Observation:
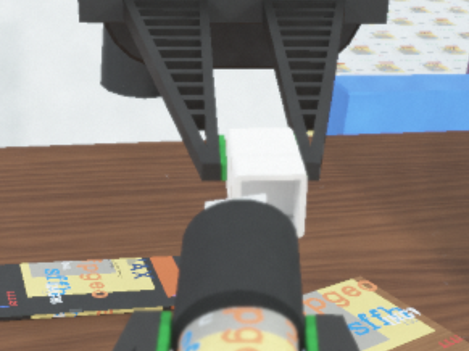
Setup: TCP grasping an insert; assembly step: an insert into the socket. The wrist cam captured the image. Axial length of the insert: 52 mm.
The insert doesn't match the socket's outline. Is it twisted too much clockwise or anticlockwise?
anticlockwise
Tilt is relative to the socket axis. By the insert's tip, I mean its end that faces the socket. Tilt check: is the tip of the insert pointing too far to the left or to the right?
right
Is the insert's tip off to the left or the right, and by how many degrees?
The right, 5°
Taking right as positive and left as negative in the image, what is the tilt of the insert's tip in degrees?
5°
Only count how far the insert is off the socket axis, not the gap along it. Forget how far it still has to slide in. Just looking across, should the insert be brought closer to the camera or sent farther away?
farther away
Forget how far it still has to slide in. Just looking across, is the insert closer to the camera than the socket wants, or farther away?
closer
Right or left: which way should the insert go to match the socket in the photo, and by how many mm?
Right, 5.9 mm
